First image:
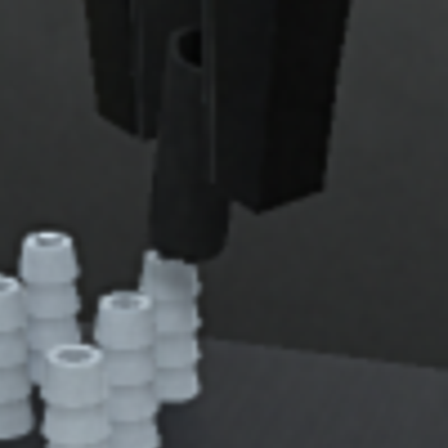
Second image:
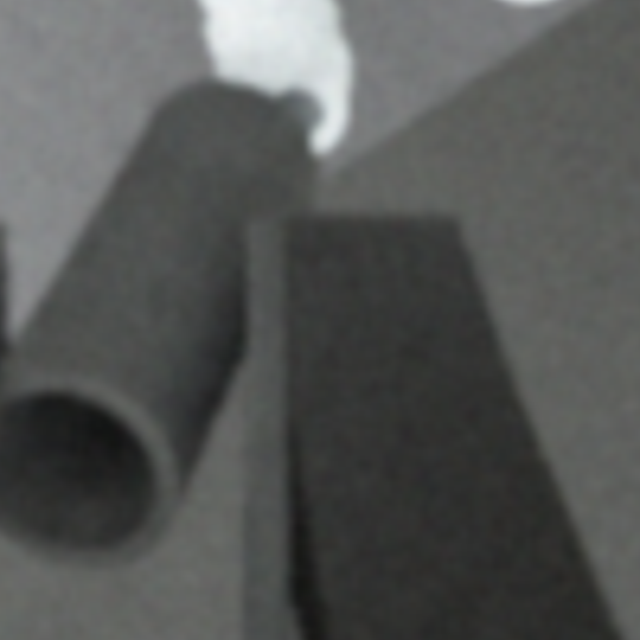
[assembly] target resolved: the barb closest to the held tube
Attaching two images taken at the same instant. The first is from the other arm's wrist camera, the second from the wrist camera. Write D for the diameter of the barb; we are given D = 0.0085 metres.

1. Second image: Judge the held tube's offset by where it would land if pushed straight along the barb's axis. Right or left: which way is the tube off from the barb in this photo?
It's off to the left.
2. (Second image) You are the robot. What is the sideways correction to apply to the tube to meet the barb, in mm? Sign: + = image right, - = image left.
+4.2 mm
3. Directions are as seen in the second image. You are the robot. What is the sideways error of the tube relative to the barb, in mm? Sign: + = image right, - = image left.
-4.2 mm
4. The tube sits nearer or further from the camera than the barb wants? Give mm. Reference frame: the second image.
Nearer, 0.8 mm.
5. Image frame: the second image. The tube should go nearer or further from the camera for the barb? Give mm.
Further, 0.8 mm.
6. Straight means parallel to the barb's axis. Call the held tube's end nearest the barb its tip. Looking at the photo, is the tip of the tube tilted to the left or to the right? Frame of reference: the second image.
To the right.
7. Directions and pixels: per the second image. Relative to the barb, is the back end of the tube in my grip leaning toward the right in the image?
No
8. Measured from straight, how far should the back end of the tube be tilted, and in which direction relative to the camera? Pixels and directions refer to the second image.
11°, away from the camera
